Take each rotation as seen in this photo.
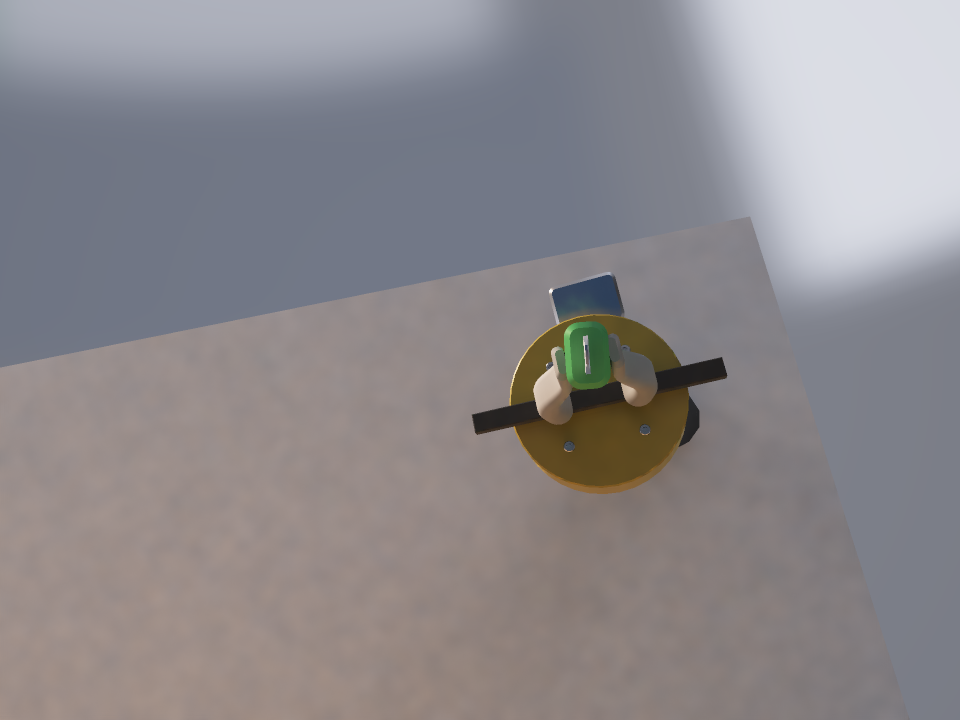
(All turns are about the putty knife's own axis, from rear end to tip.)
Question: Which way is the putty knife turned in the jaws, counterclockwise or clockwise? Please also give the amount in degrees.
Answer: 9° clockwise
